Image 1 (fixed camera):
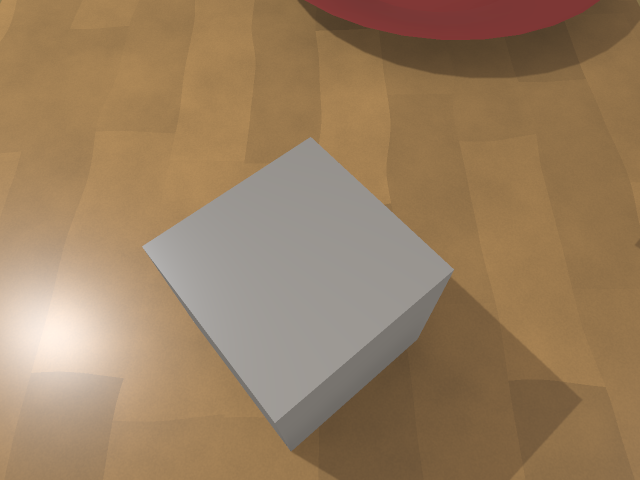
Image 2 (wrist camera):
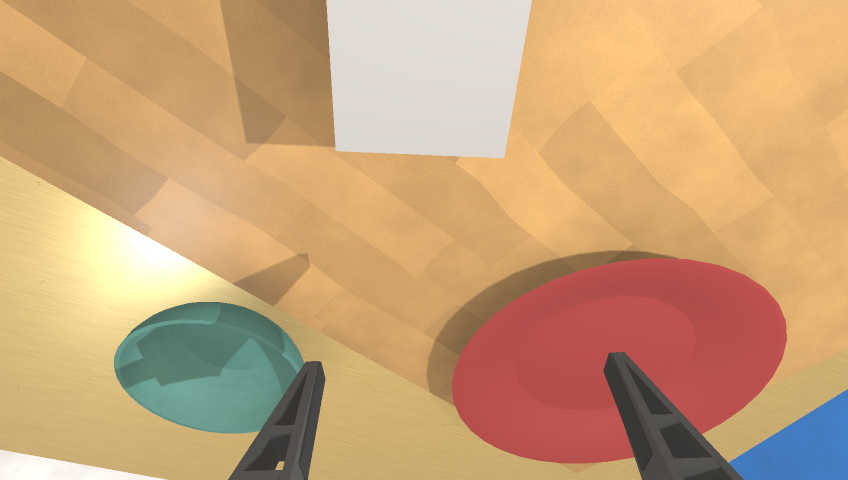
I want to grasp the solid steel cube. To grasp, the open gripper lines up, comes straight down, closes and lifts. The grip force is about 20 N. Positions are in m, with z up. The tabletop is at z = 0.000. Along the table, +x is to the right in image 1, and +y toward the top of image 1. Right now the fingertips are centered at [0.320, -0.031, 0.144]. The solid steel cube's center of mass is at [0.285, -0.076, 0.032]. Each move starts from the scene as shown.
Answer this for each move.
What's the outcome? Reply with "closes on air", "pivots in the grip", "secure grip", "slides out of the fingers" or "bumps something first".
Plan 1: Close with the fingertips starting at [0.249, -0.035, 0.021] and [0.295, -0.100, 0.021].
bumps something first
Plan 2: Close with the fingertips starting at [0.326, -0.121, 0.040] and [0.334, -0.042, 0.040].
slides out of the fingers
